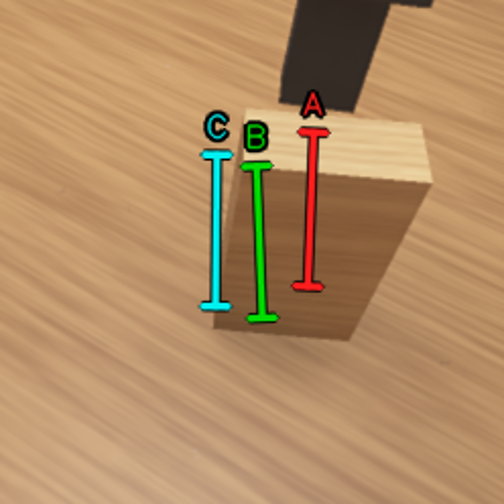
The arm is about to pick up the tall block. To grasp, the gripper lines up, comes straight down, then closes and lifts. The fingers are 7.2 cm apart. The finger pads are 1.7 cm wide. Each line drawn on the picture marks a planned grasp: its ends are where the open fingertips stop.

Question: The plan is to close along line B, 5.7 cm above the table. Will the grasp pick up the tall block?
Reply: Yes
